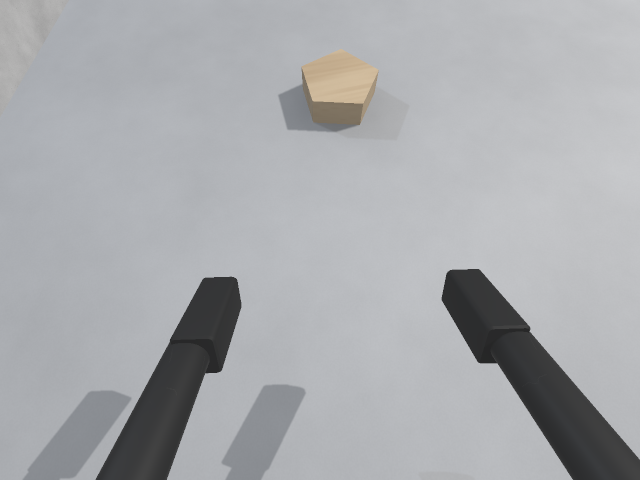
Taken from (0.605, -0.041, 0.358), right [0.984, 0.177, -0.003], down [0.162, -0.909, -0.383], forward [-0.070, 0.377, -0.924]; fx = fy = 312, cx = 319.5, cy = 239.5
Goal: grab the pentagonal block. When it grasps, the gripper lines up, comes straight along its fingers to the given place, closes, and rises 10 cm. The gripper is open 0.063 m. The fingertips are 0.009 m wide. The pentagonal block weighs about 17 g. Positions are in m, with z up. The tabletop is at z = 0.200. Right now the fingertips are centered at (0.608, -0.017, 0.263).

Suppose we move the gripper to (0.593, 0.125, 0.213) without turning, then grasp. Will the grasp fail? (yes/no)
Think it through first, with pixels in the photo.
Open fingertips: (298, 87) and (398, 84)
Their height above the table: 0.013 m
Way in: clear.
The fingers overlap it by 0.012 m from their tips.
Width at the pads: 0.043 m
Once gripped, the pads press on it about 20° from head-on.
Weight: about 17 g
Center of mass: (338, 88)
The pads can hold that.
Answer: no

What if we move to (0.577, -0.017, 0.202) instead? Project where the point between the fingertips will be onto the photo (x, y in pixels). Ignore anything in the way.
(274, 307)

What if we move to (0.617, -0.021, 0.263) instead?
(370, 308)
